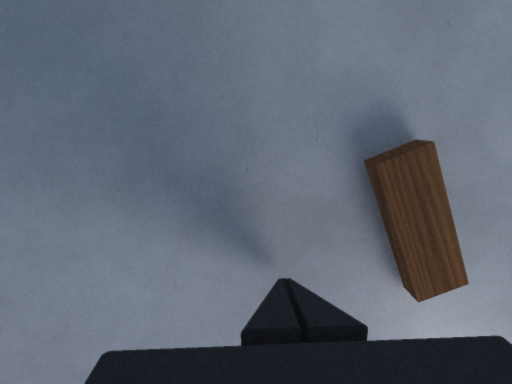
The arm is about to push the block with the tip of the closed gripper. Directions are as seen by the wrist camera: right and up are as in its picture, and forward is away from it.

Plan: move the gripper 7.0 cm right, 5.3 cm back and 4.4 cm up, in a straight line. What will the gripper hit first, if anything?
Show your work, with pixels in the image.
Path of the gripper's tip: [284, 283] to [466, 217]
Height above the table: 0.8 cm to 5.1 cm
Nothing is in the way.
Answer: Nothing
